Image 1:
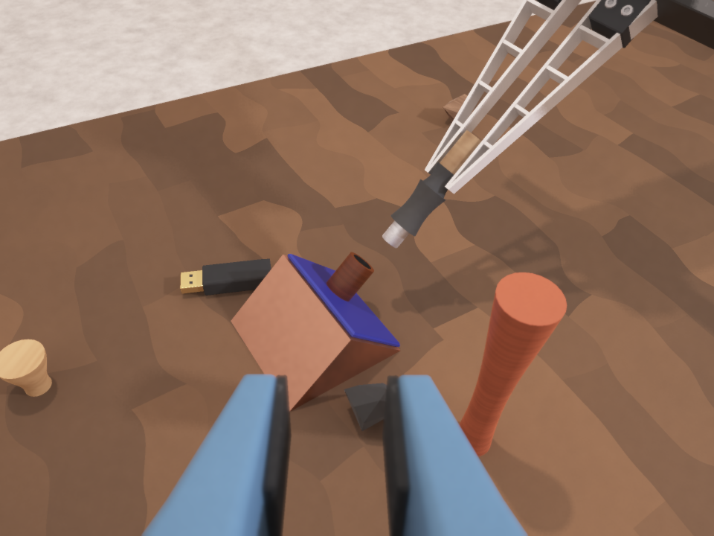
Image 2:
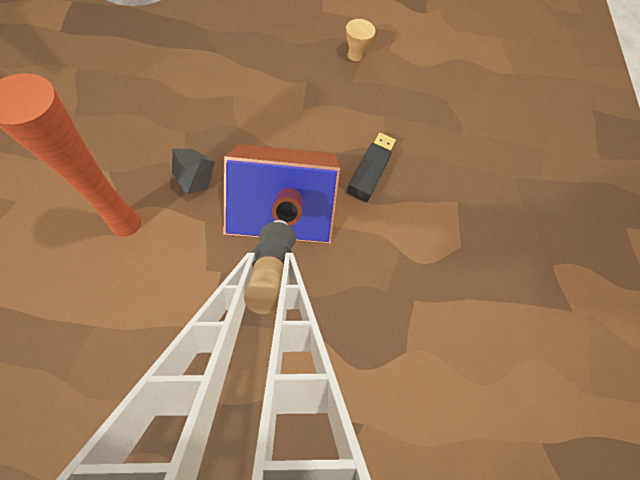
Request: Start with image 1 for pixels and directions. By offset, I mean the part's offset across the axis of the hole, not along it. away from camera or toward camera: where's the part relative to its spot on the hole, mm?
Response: away from camera, 1.9 mm
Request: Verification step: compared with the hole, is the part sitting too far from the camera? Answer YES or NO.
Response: YES
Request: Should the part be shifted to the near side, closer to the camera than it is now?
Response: Yes
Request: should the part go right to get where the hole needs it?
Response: no
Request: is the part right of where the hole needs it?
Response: yes
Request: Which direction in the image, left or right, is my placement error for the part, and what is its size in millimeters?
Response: Right, 4.1 mm
